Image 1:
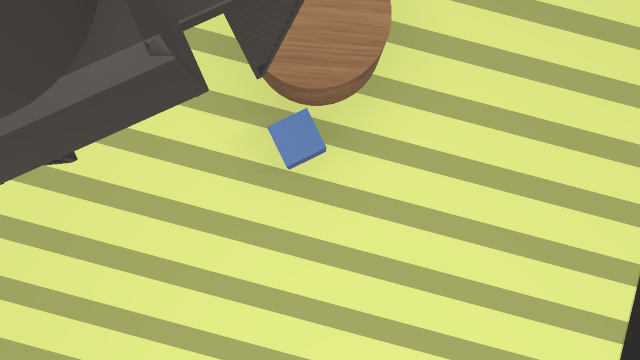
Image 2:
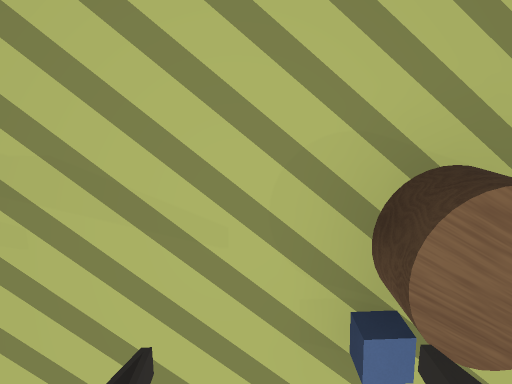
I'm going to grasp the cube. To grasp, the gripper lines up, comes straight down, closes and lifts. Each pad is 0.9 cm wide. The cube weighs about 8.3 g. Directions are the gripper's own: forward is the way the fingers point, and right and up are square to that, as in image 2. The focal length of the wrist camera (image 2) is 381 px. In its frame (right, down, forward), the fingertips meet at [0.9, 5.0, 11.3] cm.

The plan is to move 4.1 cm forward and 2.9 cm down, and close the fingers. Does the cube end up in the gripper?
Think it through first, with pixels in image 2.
Open fingertips: [183, 357] and [371, 355]
Their height above the table: 1.5 cm
Way in: a finger hits the cube at [383, 374].
Answer: No

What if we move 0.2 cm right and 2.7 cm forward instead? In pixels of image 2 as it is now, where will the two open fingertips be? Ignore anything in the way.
[176, 311] and [392, 309]

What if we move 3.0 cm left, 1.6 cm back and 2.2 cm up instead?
[6, 325] and [332, 322]

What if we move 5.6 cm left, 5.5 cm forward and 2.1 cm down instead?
[60, 321] and [237, 320]

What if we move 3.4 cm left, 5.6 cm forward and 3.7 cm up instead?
[97, 195] and [287, 194]
